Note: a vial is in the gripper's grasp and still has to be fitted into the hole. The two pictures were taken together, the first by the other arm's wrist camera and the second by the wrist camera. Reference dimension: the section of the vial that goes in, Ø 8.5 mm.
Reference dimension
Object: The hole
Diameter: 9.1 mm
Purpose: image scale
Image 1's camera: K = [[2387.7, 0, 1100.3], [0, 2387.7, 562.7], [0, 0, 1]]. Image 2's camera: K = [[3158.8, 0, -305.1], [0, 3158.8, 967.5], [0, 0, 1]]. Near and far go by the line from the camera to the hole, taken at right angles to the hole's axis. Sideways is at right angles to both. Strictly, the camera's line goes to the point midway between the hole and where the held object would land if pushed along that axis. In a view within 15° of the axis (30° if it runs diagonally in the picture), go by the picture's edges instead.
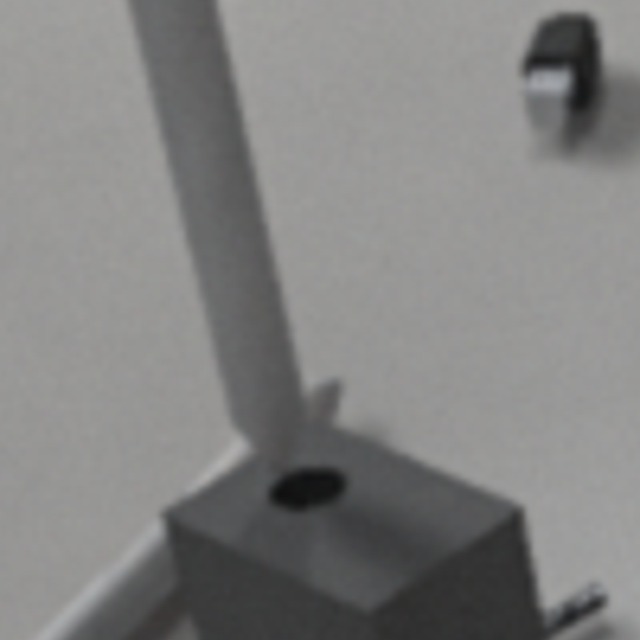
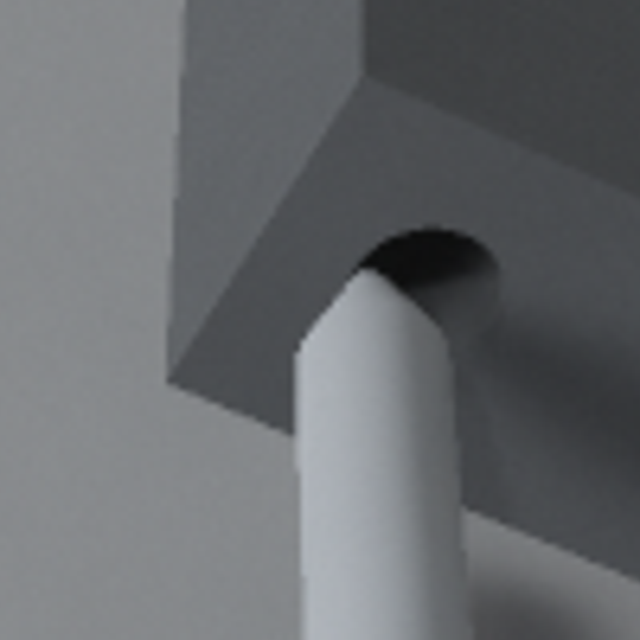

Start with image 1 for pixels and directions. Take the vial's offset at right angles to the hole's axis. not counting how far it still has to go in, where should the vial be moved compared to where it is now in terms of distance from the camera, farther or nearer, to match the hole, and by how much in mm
nearer, 2.9 mm

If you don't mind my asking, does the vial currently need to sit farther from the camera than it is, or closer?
closer
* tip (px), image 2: [367, 286]
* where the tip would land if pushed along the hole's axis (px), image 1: [284, 479]
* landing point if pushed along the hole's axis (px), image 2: [367, 273]
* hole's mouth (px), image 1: [308, 488]
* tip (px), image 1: [282, 469]
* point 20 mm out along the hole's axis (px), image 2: [434, 506]

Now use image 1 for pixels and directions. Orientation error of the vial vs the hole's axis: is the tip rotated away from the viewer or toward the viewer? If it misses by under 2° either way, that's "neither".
neither
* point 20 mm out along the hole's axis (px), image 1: [271, 338]
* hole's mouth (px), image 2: [425, 294]
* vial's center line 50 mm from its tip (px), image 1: [188, 67]
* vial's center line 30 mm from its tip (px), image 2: [387, 621]

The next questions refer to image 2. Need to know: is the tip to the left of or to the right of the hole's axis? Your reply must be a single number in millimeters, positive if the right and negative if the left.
-3.3

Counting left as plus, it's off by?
3.3 mm
